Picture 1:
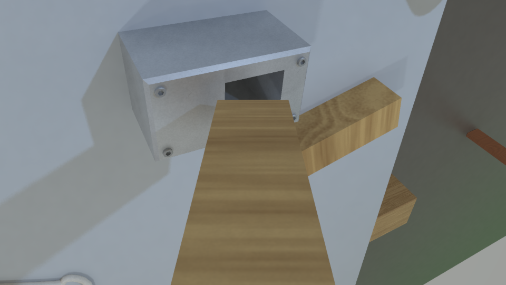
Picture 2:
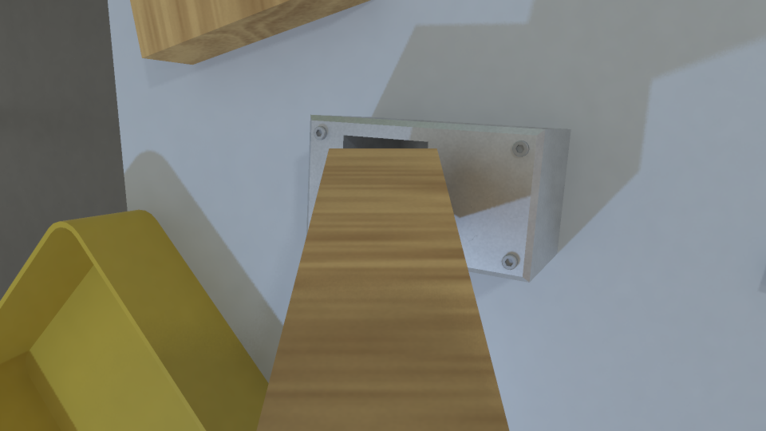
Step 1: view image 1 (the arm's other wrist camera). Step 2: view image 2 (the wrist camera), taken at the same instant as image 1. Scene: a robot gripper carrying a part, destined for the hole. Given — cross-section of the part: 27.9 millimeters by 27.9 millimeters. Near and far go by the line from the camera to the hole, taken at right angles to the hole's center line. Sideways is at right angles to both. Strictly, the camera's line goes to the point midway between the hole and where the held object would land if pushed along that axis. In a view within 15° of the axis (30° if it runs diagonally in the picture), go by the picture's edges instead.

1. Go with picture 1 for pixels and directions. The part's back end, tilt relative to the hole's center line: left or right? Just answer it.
Left
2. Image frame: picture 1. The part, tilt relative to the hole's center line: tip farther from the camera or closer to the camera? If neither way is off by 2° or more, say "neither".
Farther
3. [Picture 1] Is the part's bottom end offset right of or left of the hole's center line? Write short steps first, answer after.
Tip at [252, 132], hole at [253, 103]
Gap along the axis ≈ 18.7 mm
Pushed straight in, it lands at [233, 107]
Its miss has a component of 17.9 px left
Scale that way ≈ 2.25 px/mm
Offset = 17.9 / 2.25 = 8.0 mm
=> Left
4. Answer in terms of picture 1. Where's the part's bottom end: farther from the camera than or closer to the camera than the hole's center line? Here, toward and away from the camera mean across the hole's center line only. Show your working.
Picture 1: tip at [252, 132], hole at [253, 103]
Picture 2: tip at [383, 197], hole at [381, 185]
Let g be the gap along the axis, d the offset away from picture 1's camera, and s the offset to the right in picture 1
s ≈ -8.0 mm
In picture 1 it looks 8.7 mm out along the axis: 0.7 g + 0.71 d + 0.02 s = 8.7
In picture 2 it looks 3.3 mm across the axis (down is positive): -0.96 d + 0.29 s = 3.3
Solving: g = 18.6 mm, d = -5.9 mm
=> Closer
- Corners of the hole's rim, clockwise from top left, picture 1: [225, 83], [284, 69], [278, 121], [224, 135]
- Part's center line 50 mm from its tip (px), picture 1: [252, 202]
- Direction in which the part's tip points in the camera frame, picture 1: [0.00, -0.43, 0.90]
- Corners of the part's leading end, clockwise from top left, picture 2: [329, 148], [436, 148], [432, 243], [333, 243]
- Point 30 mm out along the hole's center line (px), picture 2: [329, 195]
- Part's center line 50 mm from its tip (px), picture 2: [383, 303]
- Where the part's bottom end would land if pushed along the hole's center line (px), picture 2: [411, 191]
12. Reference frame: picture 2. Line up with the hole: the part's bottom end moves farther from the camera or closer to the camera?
Farther
